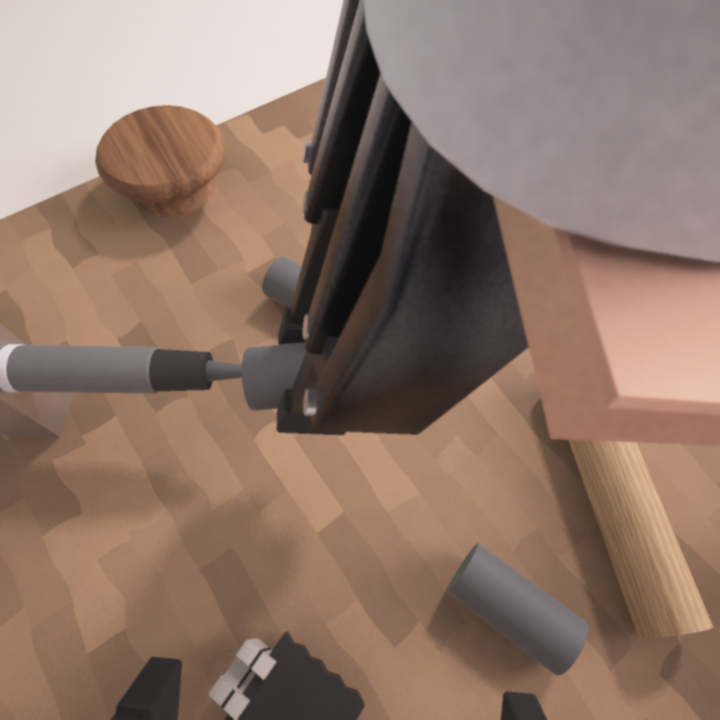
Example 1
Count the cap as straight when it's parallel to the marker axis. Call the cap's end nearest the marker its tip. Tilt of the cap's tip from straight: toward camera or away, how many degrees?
Away, 3°

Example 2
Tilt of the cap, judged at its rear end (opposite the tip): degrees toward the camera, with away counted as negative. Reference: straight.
3°

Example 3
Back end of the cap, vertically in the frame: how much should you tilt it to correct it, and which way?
6°, down

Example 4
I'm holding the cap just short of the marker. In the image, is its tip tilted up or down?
Down

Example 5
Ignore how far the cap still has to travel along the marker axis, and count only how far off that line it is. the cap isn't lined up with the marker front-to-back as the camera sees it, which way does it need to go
back, away from the camera

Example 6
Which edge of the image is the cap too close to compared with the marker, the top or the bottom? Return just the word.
bottom

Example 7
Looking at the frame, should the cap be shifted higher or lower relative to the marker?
Higher

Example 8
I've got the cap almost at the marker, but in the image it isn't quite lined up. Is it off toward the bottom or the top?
bottom
